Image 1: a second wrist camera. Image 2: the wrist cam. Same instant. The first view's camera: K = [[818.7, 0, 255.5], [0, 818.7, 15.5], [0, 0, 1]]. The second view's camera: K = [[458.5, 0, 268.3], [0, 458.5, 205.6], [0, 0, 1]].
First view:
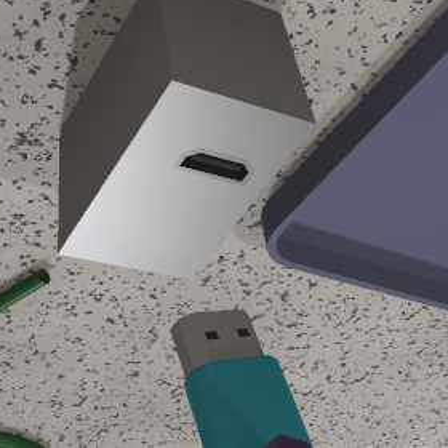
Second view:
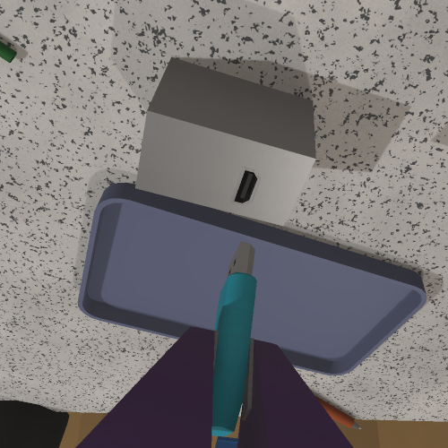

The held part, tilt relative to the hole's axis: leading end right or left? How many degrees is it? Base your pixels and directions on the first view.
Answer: 11° left
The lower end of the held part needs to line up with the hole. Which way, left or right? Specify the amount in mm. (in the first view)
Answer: 5.1 mm right
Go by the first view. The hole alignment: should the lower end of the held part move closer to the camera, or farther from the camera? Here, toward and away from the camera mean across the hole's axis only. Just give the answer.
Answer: Farther
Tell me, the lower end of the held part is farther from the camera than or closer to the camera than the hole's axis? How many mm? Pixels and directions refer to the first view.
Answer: 3.6 mm closer
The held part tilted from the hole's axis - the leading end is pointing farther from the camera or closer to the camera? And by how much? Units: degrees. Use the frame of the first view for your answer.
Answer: 6° closer
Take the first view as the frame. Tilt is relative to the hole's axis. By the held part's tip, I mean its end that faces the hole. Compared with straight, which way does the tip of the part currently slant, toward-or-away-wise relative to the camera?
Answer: Toward the camera
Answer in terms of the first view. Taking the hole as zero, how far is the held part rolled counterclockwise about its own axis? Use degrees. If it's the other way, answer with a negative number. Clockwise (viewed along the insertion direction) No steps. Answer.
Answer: 1
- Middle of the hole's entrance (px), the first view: x=216, y=166
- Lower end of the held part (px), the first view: x=212, y=317
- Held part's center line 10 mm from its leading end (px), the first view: x=233, y=376
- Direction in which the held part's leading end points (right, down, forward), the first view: [-0.36, -0.66, 0.66]
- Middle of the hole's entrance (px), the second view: x=246, y=187
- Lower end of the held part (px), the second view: x=242, y=255
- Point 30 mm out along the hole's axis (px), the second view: x=237, y=256
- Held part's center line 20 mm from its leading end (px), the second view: x=232, y=327
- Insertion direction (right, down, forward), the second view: [0.04, -0.68, 0.73]
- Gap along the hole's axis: 34.6 mm
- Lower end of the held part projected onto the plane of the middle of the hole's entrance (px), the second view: x=251, y=174
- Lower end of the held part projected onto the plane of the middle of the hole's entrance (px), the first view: x=189, y=158
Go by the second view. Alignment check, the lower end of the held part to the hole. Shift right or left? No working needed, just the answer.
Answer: Left
